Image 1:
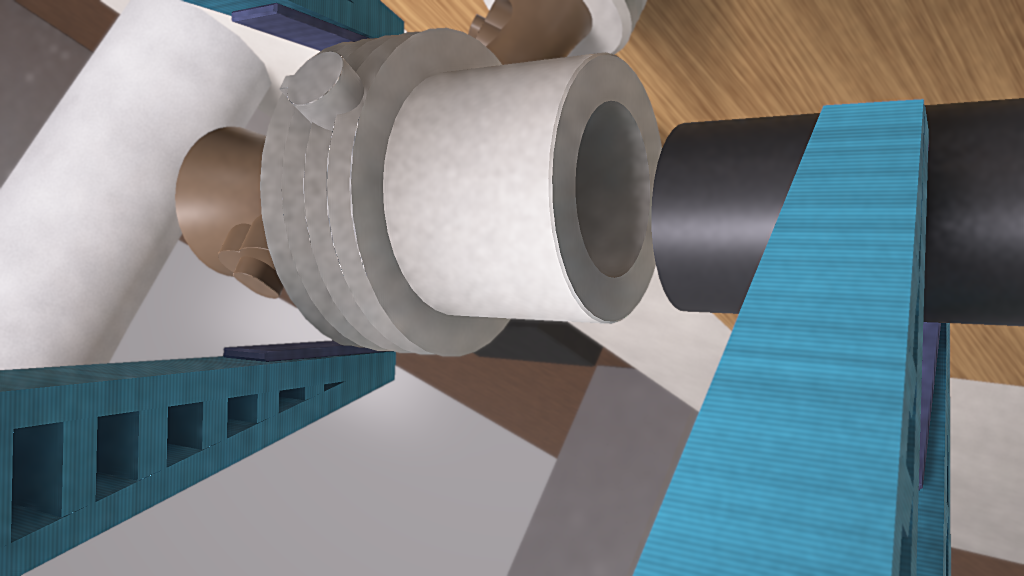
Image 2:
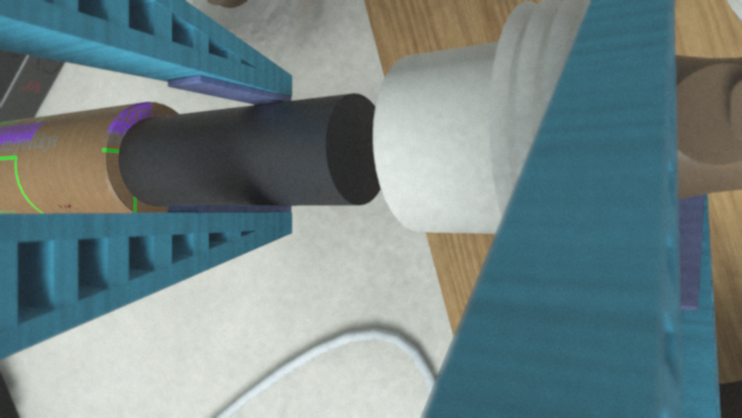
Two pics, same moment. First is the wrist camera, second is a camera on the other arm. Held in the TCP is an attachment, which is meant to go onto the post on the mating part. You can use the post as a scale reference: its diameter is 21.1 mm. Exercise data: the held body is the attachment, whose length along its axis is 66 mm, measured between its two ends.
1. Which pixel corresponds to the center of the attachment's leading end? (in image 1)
(615,190)
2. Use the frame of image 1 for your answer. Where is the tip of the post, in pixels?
(687,217)
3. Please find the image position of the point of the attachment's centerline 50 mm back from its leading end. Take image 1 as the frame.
(313,199)
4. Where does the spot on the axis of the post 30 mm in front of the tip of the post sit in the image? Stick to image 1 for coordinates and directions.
(467,221)
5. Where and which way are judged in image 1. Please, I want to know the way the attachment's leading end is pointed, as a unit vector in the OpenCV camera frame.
[0.86, 0.03, -0.52]
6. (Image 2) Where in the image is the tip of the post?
(359,149)
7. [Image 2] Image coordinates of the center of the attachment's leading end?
(419,144)
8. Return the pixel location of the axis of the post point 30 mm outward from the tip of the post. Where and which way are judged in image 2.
(511,140)
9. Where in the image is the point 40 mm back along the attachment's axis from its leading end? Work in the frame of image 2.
(650,129)
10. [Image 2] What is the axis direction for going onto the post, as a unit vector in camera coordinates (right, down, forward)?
[-0.84, 0.00, 0.54]
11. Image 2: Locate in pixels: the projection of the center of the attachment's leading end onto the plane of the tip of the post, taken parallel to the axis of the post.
(372,147)
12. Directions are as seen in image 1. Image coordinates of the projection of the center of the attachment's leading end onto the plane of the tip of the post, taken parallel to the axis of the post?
(697,187)
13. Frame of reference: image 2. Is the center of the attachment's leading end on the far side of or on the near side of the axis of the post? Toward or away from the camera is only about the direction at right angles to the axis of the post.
Far side
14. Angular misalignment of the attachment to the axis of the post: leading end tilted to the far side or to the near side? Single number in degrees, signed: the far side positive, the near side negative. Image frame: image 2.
0.0
